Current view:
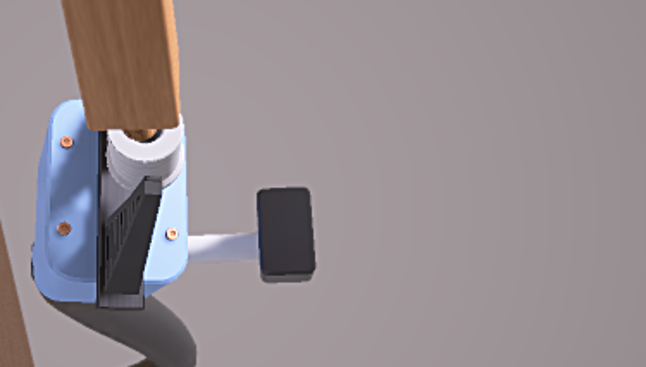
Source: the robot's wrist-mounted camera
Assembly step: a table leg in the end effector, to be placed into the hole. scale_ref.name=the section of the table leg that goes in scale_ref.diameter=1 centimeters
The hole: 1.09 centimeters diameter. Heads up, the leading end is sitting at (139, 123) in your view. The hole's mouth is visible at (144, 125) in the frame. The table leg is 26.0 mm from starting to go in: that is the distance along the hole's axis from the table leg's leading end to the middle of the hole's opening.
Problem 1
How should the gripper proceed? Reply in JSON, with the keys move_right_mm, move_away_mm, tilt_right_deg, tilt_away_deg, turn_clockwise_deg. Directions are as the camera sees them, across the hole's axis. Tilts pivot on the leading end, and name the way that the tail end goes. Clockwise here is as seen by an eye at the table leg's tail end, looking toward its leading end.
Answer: {"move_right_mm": 1.5, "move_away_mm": 10.5, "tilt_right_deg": 3, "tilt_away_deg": 0, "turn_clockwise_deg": 0}
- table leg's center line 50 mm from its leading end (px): (121, 17)
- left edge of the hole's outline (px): (126, 126)
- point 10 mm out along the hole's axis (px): (144, 111)
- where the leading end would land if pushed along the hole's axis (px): (140, 159)
